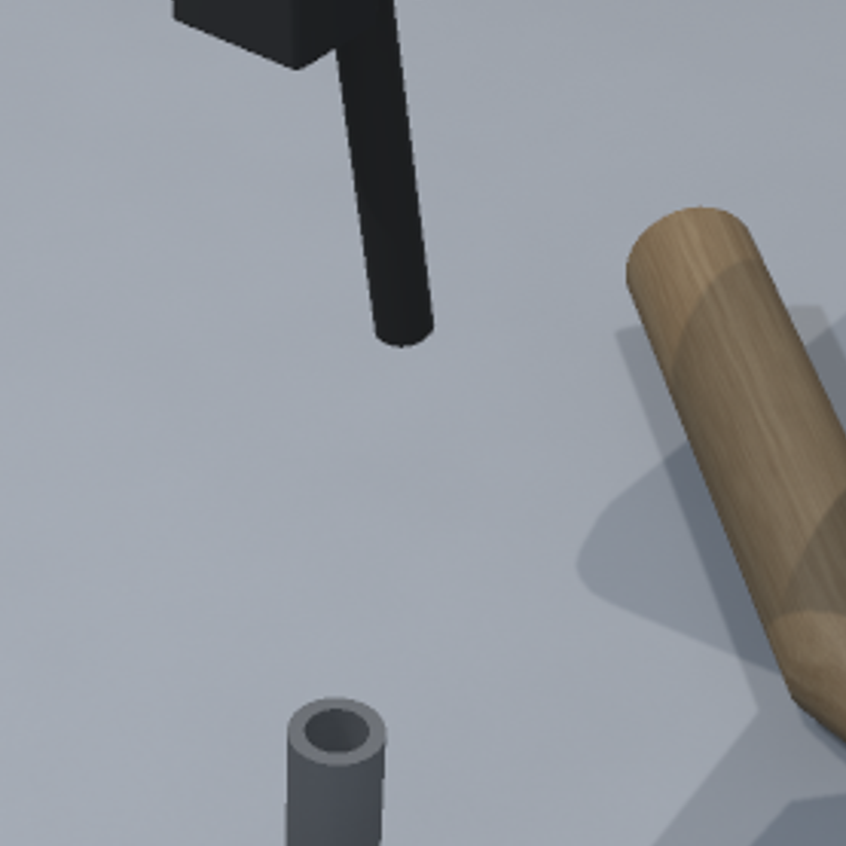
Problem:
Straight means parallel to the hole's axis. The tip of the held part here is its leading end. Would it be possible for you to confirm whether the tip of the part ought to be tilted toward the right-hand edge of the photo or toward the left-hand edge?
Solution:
It ought to be tilted toward the left-hand edge.
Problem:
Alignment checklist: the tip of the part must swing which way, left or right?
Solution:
left
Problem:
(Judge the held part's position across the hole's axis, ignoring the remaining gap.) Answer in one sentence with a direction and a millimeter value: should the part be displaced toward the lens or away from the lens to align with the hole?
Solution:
It should be displaced 2.9 mm away from the lens.
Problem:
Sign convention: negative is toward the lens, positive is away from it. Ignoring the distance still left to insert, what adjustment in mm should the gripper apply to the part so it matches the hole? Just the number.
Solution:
2.9
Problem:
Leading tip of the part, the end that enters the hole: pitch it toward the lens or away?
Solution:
Away
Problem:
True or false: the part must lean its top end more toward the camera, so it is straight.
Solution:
True
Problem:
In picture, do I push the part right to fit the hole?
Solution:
No
